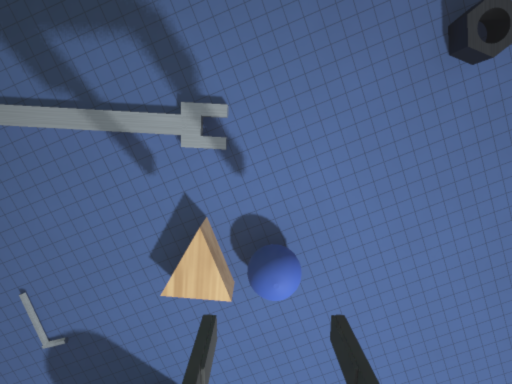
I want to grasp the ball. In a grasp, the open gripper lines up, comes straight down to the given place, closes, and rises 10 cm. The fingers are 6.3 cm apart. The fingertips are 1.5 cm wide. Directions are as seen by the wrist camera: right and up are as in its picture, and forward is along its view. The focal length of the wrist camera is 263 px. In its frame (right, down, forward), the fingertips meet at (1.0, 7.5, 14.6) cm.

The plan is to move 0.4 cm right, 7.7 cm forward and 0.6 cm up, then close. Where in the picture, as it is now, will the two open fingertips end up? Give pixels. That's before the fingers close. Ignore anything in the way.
(235, 272) and (309, 273)

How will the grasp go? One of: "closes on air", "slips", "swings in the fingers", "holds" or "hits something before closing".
holds
